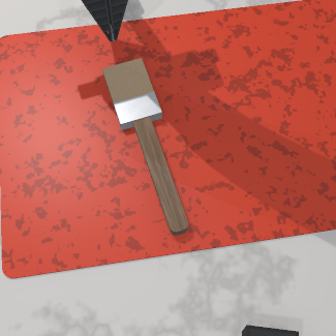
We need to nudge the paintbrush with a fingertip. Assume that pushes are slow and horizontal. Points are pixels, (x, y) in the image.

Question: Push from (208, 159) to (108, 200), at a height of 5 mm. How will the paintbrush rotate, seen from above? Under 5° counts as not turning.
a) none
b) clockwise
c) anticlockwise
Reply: b
